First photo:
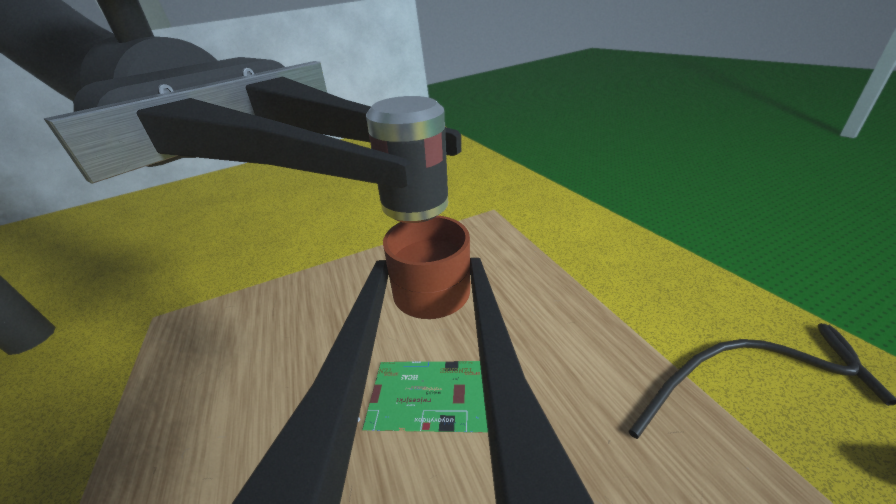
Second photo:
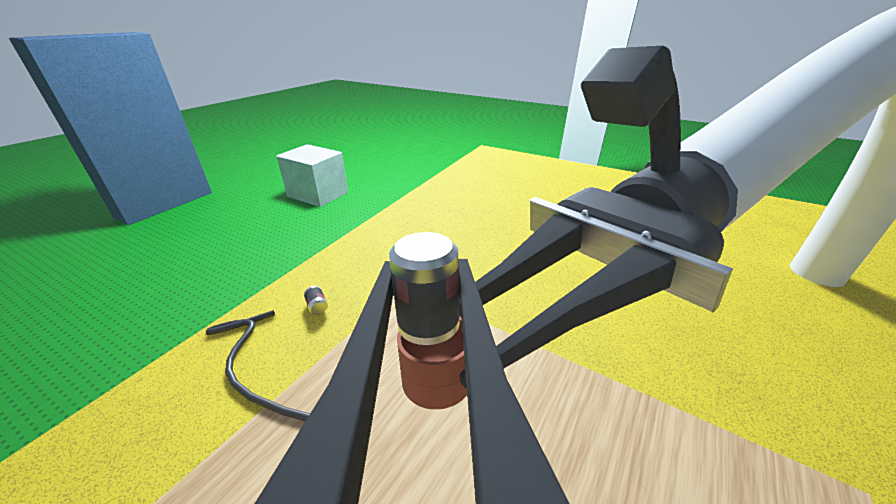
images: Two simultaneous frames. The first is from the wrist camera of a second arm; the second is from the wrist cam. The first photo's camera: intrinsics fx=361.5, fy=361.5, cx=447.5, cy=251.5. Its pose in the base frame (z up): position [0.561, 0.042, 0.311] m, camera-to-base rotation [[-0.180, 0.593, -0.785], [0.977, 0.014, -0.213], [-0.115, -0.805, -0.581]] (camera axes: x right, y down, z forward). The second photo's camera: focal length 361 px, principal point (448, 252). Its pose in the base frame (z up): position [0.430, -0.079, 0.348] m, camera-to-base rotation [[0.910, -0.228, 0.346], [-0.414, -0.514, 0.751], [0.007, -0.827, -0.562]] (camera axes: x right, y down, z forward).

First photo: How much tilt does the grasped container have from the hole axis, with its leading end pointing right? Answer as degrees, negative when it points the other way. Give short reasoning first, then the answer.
Leading end at (415, 208)
30 mm back along its center line: (405, 114)
If it were straight, that would be at (404, 114)
The difference has a component of 0.8 px right
At about 3.62 px/mm, that's 0.8 / 3.62 = 0.2 mm
Its tail end leans asin(0.2 / 30) = 0° that way
Final answer: 0
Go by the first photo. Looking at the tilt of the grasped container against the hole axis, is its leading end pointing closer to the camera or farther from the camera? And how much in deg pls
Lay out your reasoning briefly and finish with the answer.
Leading end at (415, 208)
30 mm back along its center line: (405, 114)
If it were straight, that would be at (404, 114)
The difference has a component of 0.3 px farther from the camera
At about 1.07 px/mm, that's 0.3 / 1.07 = 0.3 mm
Its tail end leans asin(0.3 / 30) = 1° that way, so its leading end points closer to the camera
Final answer: closer, 1 deg
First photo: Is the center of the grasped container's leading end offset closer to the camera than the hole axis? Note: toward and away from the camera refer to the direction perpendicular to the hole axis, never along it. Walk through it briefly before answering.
The first photo: leading end at (415, 208), hole at (426, 237)
The second photo: leading end at (428, 326), hole at (435, 335)
Let g be the gap along the axis, d the offset away from the first photo's camera, and s the offset to the right in the first photo
s ≈ -2.5 mm
In the first photo it looks 9.7 mm out along the axis: 0.82 g + 0.57 d + 0.01 s = 9.7
In the second photo it looks 3.0 mm out along the axis: 0.73 g - 0.42 d + 0.54 s = 3.0
Solving: g = 8.6 mm, d = 4.6 mm
Final answer: no
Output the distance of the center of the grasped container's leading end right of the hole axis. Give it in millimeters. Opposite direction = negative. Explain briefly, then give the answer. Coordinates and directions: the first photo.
Leading end at (415, 208), hole at (426, 237)
Gap along the axis ≈ 8.6 mm
Pushed straight in, it lands at (418, 230)
Its miss has a component of 7.4 px left
Scale that way ≈ 2.98 px/mm
Offset = 7.4 / 2.98 = 2.5 mm
Final answer: -2.5
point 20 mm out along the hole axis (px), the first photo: (420, 182)
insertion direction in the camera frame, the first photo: [0.05, 0.80, 0.60]
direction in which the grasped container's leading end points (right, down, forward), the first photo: [0.04, 0.80, 0.60]
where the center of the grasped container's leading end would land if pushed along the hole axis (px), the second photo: (429, 344)
